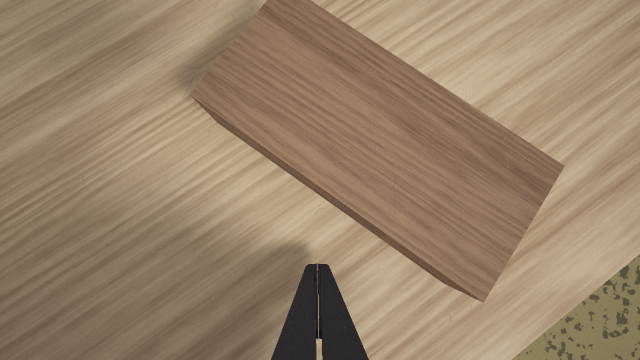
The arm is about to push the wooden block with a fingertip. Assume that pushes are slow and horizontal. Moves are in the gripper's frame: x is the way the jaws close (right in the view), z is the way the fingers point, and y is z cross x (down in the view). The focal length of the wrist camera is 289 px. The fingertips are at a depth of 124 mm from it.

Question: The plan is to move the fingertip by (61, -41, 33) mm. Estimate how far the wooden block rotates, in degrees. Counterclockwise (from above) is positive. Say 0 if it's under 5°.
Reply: 38

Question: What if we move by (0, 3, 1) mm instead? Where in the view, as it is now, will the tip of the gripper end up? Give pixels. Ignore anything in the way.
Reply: (317, 269)
